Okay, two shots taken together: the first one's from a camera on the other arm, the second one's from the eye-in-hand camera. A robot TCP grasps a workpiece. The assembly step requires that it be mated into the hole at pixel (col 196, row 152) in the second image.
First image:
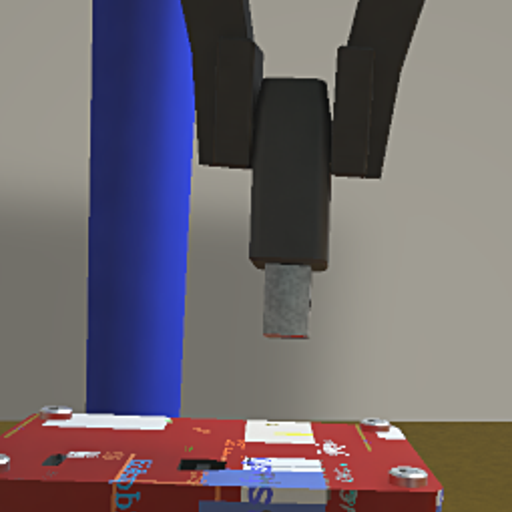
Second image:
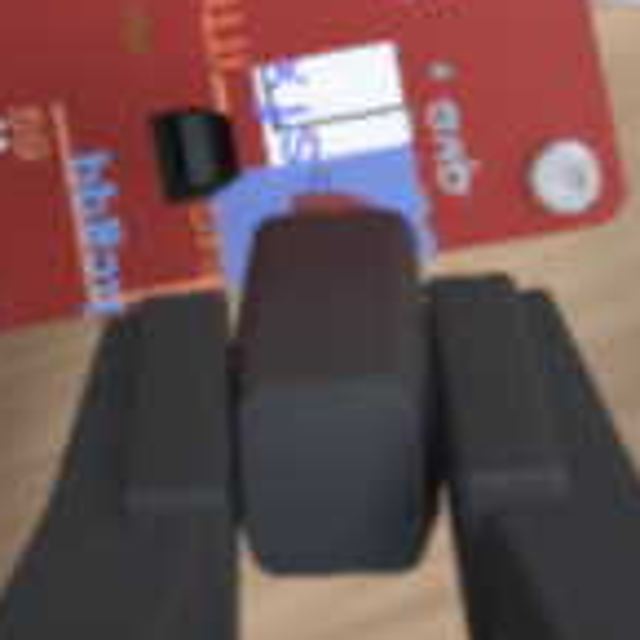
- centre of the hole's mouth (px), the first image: [202, 464]
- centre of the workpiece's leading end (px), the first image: [287, 337]
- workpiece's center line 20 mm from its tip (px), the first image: [291, 219]
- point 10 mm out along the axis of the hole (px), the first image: [204, 406]
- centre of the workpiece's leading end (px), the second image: [339, 243]
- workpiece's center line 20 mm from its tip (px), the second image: [337, 335]
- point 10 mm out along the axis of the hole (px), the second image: [190, 200]
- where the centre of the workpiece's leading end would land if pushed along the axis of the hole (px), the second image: [332, 131]
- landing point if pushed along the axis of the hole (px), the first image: [280, 467]
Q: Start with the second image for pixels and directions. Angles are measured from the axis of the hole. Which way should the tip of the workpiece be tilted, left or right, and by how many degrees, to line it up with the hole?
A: Left, 2 degrees
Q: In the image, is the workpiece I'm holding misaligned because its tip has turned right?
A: Yes
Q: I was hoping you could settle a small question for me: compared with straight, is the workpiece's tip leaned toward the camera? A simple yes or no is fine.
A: No
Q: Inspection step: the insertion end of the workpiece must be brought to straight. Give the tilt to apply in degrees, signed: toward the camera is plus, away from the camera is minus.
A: 8°
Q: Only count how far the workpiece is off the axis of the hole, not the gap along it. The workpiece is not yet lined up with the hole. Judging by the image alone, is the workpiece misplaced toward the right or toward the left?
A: Toward the right
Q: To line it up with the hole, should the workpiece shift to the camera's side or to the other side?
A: the other side
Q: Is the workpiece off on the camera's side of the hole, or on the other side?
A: the camera's side
